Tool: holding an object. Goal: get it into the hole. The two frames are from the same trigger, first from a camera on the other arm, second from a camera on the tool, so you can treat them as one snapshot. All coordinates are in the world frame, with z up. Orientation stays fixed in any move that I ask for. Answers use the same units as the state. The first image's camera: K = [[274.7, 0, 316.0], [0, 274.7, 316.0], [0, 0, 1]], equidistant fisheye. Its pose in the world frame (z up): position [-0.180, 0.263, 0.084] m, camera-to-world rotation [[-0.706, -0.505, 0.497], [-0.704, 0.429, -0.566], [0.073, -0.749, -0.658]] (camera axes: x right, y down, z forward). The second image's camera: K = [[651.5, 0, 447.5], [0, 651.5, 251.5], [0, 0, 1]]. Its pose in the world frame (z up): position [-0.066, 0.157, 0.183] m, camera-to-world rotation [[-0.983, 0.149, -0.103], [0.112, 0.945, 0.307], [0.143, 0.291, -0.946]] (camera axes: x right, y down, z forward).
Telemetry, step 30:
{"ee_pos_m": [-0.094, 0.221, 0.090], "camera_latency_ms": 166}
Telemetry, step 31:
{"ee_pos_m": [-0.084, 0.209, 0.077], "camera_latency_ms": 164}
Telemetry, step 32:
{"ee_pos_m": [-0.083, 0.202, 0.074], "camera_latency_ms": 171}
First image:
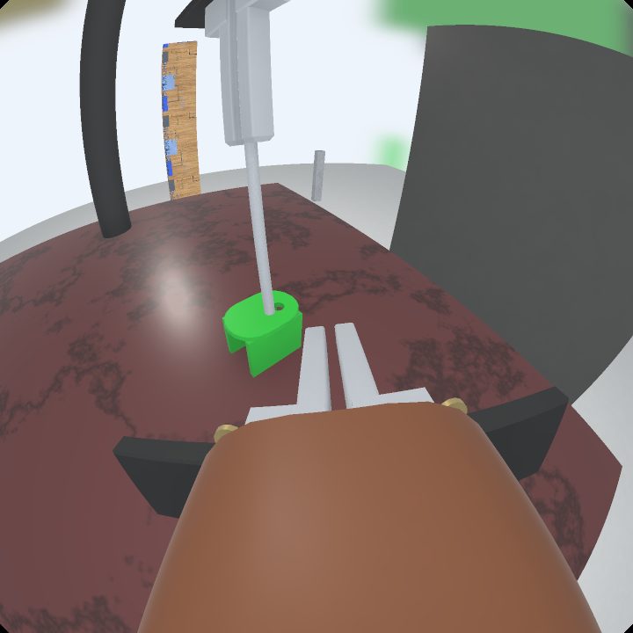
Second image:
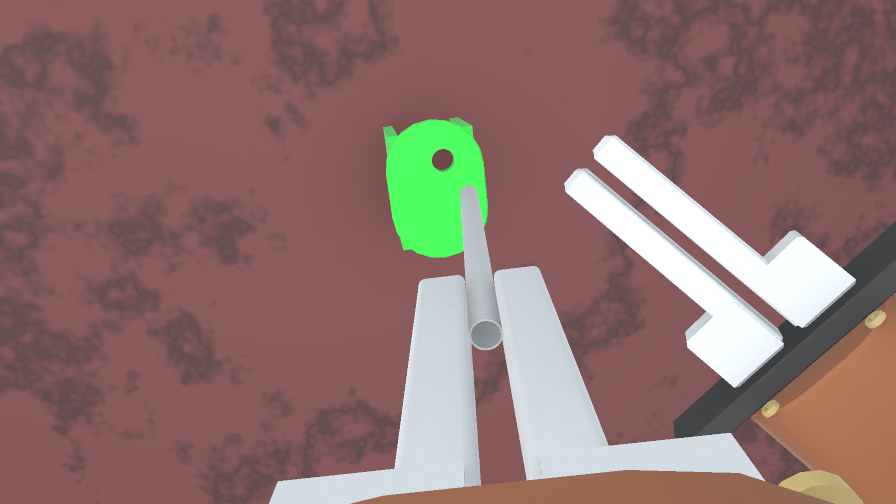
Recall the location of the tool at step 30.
[-0.094, 0.221, 0.090]
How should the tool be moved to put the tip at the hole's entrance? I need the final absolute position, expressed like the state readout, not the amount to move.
[-0.077, 0.192, 0.069]
